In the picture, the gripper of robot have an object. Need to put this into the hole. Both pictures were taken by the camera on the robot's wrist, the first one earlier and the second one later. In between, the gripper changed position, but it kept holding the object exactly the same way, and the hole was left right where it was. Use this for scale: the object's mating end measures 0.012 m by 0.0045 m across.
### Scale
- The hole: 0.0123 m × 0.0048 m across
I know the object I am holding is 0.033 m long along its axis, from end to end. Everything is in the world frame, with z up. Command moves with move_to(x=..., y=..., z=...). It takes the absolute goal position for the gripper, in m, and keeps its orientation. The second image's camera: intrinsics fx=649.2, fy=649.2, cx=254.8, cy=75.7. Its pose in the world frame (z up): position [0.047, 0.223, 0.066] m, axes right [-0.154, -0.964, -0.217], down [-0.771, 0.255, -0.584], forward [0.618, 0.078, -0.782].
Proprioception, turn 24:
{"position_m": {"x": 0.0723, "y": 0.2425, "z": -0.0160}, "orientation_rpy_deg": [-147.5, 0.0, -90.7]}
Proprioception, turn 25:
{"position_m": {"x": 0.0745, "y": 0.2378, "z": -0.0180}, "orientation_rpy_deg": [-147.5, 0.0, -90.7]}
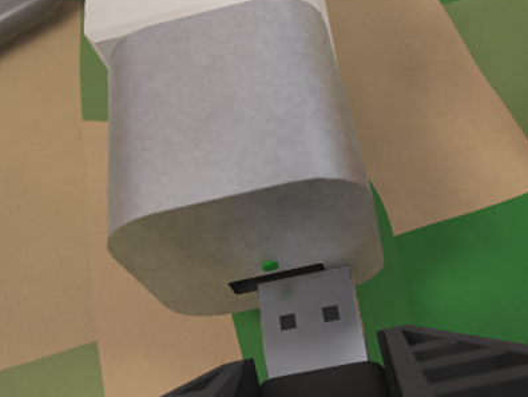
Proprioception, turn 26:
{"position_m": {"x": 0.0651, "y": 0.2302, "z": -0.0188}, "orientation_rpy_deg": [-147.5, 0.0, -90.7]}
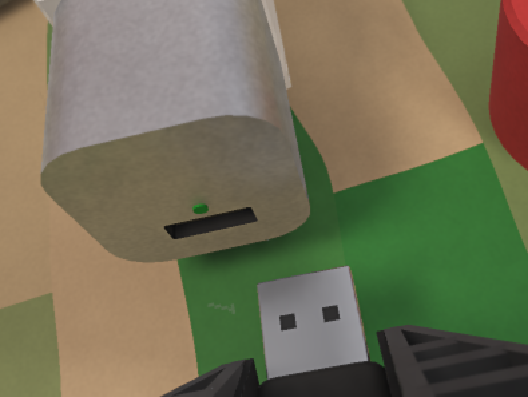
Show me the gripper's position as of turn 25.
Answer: {"x": 0.0745, "y": 0.2378, "z": -0.0180}
